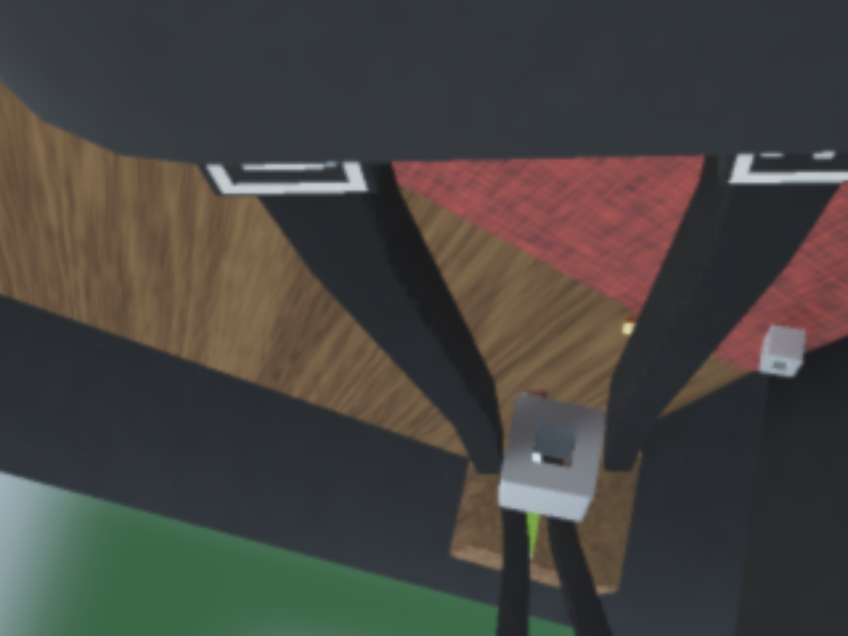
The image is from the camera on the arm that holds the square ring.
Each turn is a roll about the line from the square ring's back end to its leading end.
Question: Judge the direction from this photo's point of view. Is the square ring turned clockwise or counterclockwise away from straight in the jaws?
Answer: clockwise
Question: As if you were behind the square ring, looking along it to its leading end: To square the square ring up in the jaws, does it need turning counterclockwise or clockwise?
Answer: counterclockwise
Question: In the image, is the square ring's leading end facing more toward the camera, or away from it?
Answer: away
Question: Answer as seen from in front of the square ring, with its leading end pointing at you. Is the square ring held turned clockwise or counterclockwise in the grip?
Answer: counterclockwise
